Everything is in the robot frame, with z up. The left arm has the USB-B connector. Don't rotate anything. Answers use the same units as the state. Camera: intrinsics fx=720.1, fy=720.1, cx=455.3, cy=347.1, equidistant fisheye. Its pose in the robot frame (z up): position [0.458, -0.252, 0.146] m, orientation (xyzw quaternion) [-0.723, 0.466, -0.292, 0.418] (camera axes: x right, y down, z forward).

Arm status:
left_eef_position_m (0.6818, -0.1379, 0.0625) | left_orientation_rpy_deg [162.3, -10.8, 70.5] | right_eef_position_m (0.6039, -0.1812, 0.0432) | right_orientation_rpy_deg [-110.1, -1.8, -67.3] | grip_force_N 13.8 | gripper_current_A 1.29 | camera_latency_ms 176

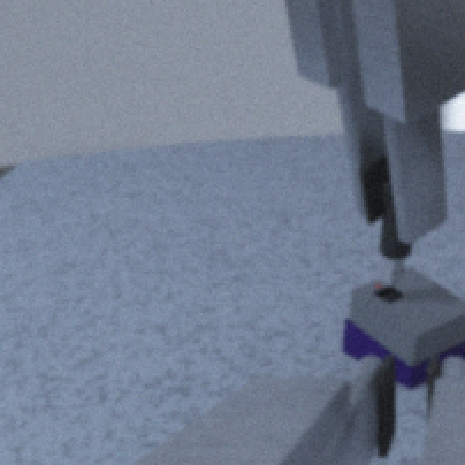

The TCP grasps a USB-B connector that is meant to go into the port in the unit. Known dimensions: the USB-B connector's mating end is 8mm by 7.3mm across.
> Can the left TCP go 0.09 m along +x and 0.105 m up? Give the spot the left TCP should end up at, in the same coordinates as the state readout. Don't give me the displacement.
(0.7718, -0.1379, 0.1675)
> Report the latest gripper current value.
1.29 A
